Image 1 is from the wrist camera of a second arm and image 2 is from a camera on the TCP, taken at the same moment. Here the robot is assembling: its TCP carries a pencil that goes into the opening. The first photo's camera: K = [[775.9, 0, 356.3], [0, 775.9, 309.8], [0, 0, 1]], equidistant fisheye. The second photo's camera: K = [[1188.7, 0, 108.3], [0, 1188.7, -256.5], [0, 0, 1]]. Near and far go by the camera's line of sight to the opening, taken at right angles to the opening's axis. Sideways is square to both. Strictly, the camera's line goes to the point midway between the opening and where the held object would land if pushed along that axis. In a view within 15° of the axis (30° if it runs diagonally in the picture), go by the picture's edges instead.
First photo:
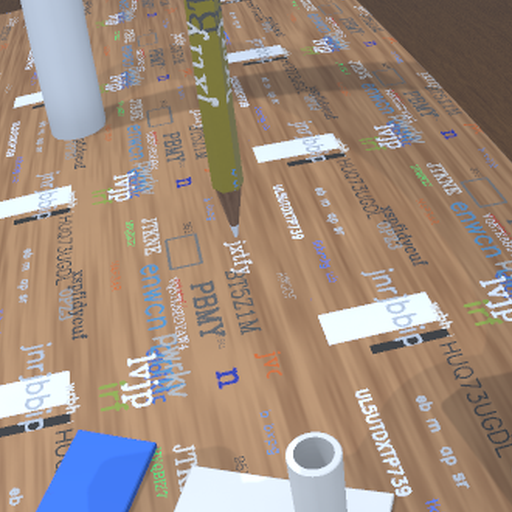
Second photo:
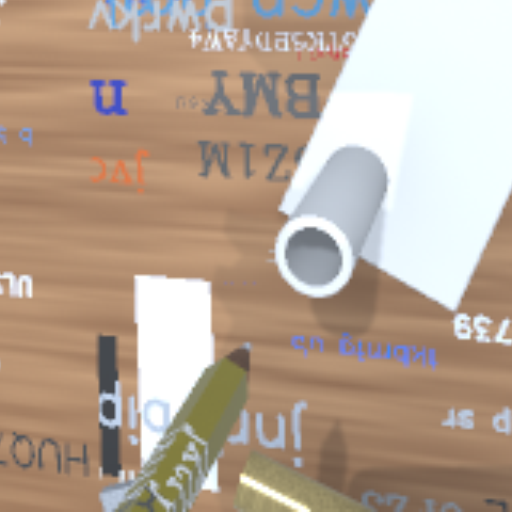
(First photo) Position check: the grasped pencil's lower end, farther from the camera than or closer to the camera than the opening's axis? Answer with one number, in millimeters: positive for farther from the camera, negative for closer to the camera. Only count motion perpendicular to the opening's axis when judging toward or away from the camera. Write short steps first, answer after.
The first photo: leading end at x=236, y=236, opening at x=313, y=453
The second photo: leading end at x=248, y=345, opening at x=313, y=256
Let g be the gap along the axis, d the offset away from the first photo's camera, and s the offset to the right in the first photo
s ≈ -12.0 mm
In the first photo it looks 51.4 mm out along the axis: 0.63 g + 0.78 d + 0.03 s = 51.4
In the second photo it looks -2.3 mm across the axis (right is positive): 0.91 d + 0.41 s = -2.3
Solving: g = 78.6 mm, d = 2.9 mm
Final answer: 2.9
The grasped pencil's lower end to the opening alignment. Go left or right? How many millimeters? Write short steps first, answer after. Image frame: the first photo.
Leading end at x=236, y=236, opening at x=313, y=453
Gap along the axis ≈ 79.1 mm
Pushed straight in, it lands at x=273, y=451
Its miss has a component of 40.0 px left
Scale that way ≈ 3.33 px/mm
Offset = 40.0 / 3.33 = 12.0 mm
Final answer: right, 12.0 mm
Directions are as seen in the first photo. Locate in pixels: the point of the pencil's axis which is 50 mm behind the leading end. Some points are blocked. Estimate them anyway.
x=206, y=33
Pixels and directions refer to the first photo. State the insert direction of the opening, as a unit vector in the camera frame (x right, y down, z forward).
[0.04, 0.75, 0.66]
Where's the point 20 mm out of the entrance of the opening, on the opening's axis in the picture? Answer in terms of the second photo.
x=296, y=288
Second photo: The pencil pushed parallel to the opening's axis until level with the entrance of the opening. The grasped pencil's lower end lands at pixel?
x=329, y=203
